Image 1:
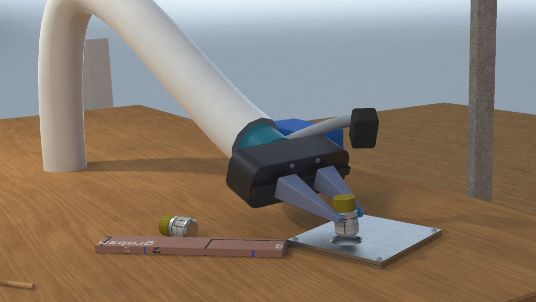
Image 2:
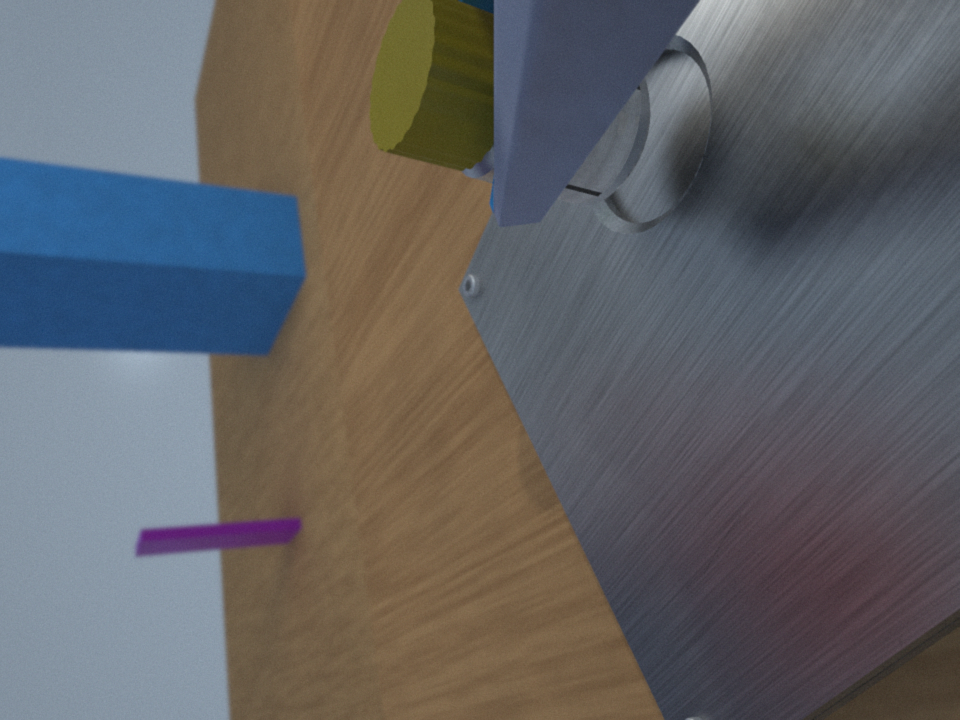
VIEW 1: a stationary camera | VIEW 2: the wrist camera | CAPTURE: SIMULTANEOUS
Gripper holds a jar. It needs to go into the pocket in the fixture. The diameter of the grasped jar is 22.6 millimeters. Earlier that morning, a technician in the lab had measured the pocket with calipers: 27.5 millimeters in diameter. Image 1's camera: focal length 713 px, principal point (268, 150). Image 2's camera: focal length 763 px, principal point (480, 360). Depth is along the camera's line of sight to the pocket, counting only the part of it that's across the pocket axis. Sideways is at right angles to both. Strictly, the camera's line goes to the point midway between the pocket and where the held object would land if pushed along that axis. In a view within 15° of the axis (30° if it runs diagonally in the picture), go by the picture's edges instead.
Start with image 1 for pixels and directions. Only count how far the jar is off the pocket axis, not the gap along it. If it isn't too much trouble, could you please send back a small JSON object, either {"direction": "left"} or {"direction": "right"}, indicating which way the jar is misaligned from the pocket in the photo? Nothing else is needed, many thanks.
{"direction": "right"}
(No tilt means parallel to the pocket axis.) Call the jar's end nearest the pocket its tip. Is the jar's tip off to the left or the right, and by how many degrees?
The right, 4°
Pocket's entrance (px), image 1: (346, 240)
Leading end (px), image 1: (347, 233)
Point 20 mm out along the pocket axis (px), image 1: (346, 219)
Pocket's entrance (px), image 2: (639, 136)
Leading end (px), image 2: (609, 136)
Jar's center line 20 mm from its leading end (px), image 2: (501, 103)
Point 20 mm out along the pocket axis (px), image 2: (535, 113)
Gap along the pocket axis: 6 mm
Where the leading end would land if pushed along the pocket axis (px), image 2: (639, 142)
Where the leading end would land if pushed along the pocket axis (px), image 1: (347, 239)
